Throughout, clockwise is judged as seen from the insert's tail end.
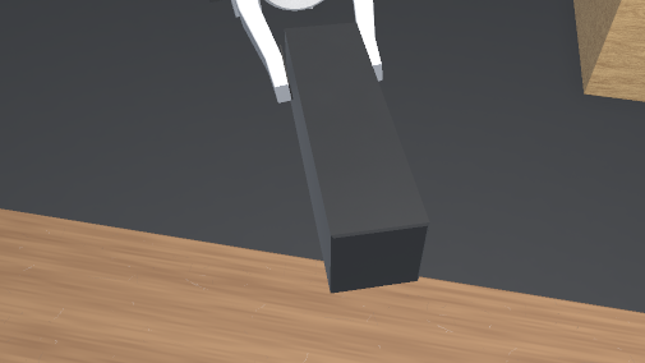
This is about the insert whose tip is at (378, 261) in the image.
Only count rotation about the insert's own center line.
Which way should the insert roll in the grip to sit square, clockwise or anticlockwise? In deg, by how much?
clockwise, 8.0°
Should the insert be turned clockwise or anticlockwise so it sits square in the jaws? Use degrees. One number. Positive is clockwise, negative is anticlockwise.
+8.0
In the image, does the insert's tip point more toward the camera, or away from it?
toward
